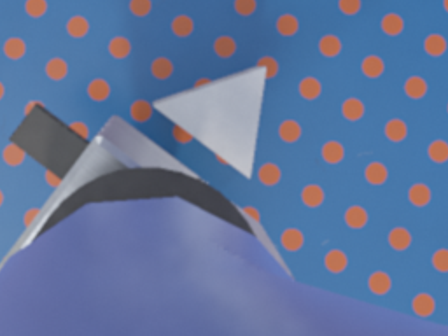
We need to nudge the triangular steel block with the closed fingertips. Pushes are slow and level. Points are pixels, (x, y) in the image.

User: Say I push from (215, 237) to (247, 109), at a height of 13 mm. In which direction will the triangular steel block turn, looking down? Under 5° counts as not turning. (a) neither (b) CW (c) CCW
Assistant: c
